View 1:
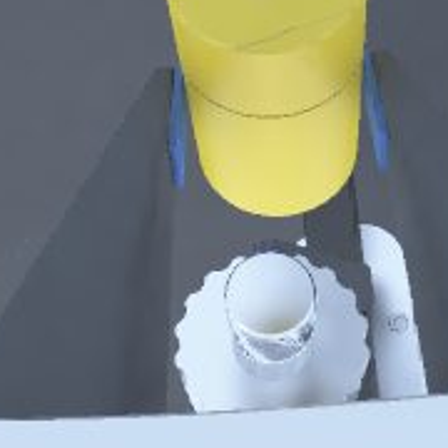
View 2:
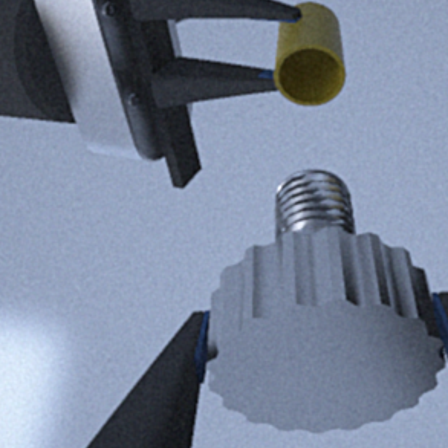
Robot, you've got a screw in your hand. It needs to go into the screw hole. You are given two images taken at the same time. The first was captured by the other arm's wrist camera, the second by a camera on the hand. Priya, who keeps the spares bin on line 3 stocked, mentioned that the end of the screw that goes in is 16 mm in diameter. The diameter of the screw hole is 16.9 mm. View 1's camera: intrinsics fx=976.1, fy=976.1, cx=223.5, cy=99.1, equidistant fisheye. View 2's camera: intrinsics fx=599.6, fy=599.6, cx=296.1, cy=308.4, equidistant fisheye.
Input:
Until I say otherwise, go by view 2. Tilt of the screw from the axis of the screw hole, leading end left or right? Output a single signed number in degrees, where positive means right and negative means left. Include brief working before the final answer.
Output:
Leading end at [312, 196]
30 mm back along its center line: [321, 308]
If it were straight, that would be at [313, 306]
The difference has a component of 8.2 px right
At about 5.78 px/mm, that's 8.2 / 5.78 = 1.4 mm
Its tail end leans asin(1.4 / 30) = 3° that way, so its leading end points left
Answer: -3
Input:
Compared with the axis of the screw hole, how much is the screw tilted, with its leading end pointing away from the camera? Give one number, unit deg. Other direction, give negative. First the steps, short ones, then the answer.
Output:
Leading end at [312, 196]
30 mm back along its center line: [321, 308]
If it were straight, that would be at [313, 306]
The difference has a component of 2.3 px farther from the camera
At about 3.76 px/mm, that's 2.3 / 3.76 = 0.6 mm
Its tail end leans asin(0.6 / 30) = 1° that way, so its leading end points closer to the camera
Answer: -1
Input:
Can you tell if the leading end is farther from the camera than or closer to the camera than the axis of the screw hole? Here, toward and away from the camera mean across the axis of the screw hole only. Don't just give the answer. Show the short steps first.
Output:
View 2: leading end at [312, 196], screw hole at [310, 76]
View 1: leading end at [270, 293], screw hole at [277, 145]
Let g be the gap along the axis, d the offset away from view 2's camera, and s the offset to the right in view 2
s ≈ 0.2 mm
In view 2 it looks 25.0 mm out along the axis: 0.46 g + 0.89 d = 25.0
In view 1 it looks -2.9 mm across the axis (right is positive): -1.0 d - 0.08 s = -2.9
Solving: g = 48.8 mm, d = 2.9 mm
Answer: Farther
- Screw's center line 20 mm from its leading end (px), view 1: [271, 327]
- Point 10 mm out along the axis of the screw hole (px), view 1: [280, 183]
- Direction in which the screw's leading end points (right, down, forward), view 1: [-0.06, -0.50, -0.86]
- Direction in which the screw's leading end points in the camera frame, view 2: [-0.04, -0.77, 0.63]
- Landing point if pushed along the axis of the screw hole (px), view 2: [310, 85]
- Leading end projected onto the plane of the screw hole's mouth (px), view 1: [254, 146]
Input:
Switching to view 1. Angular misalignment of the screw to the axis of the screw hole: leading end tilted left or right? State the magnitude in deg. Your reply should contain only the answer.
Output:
1° right
